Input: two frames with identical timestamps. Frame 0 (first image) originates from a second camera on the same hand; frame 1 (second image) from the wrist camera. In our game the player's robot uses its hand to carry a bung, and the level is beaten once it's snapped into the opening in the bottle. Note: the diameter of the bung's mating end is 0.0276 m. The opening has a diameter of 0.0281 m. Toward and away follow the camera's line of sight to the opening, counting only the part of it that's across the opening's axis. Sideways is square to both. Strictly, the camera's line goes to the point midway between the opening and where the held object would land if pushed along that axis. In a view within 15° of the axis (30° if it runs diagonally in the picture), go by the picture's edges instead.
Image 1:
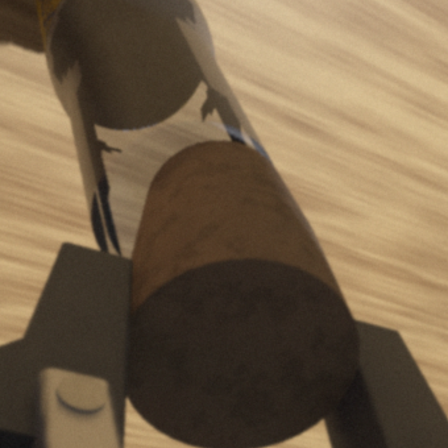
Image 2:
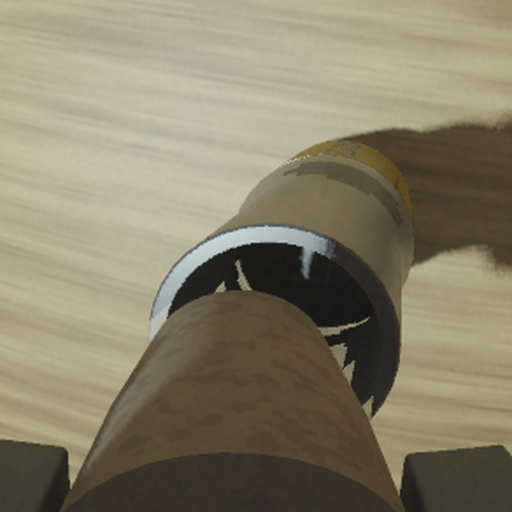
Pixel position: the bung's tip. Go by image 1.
(216, 209)
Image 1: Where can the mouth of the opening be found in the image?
(187, 213)
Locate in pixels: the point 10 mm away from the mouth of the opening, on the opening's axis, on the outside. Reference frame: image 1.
(200, 247)
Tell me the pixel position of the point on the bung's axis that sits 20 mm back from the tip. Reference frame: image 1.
(225, 270)
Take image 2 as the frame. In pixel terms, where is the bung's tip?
(238, 375)
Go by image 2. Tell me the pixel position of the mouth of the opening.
(270, 347)
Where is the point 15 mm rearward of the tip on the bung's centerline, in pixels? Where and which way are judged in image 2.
(236, 434)
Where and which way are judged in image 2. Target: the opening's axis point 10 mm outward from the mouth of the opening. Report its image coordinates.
(255, 375)
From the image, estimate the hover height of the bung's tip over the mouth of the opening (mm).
2.6
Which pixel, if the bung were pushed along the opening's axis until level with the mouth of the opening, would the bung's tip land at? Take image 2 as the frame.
(243, 368)
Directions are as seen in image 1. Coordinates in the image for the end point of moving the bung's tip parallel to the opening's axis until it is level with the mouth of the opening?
(212, 200)
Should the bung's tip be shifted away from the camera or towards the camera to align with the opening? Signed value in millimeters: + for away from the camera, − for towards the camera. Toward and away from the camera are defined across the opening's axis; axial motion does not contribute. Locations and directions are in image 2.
-4.4
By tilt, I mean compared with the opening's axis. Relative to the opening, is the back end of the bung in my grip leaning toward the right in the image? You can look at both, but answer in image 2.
Yes
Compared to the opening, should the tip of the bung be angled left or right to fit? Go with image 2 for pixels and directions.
Right.
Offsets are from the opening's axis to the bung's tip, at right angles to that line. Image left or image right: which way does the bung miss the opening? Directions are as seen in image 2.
Image left
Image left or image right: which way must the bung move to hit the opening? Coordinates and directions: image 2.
Image right
